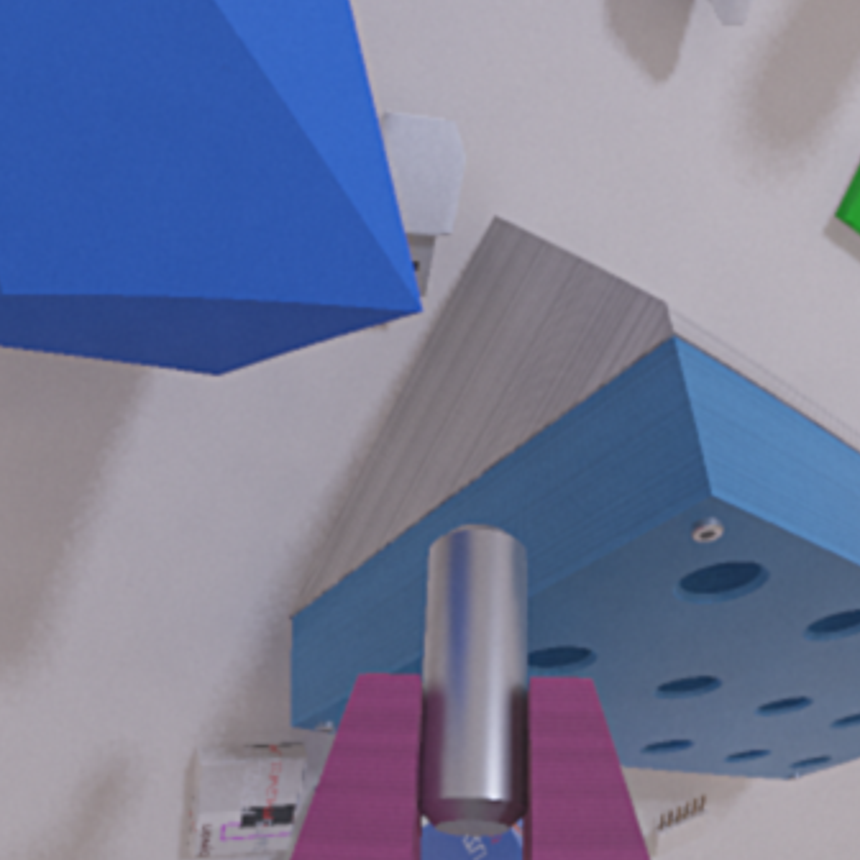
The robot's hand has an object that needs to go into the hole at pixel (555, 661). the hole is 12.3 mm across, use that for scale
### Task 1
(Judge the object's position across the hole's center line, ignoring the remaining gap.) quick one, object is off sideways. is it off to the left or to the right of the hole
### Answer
to the left
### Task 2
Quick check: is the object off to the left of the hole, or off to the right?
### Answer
It's off to the left.
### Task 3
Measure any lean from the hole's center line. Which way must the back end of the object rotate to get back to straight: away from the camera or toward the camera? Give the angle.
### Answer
Away from the camera, 4°
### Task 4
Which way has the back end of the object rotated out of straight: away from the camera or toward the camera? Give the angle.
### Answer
Toward the camera, 4°
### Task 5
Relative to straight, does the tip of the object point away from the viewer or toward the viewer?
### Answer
away
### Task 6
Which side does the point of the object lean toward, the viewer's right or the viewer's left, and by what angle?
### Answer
The viewer's right, 5°
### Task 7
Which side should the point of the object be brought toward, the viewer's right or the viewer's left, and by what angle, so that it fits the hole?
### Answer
The viewer's left, 5°
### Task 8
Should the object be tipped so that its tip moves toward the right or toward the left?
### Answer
Its tip should move toward the left.
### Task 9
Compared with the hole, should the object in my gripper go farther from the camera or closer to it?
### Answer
It should go farther from the camera.
